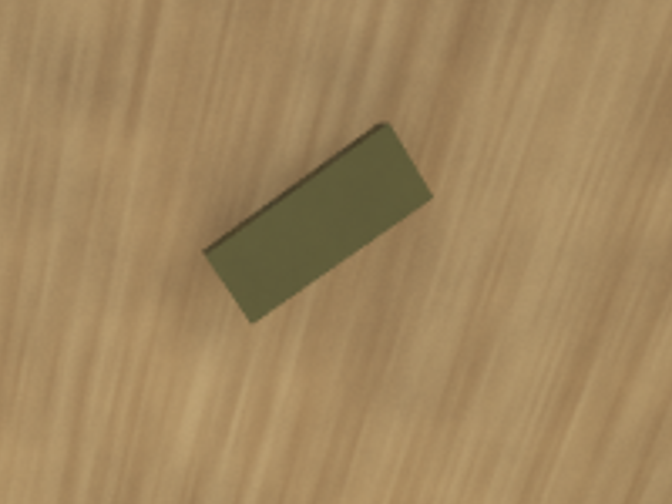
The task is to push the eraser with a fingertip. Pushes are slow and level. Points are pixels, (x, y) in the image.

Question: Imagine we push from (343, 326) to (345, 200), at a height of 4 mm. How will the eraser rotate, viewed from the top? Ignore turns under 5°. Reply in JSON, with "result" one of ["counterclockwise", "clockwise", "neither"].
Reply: {"result": "counterclockwise"}
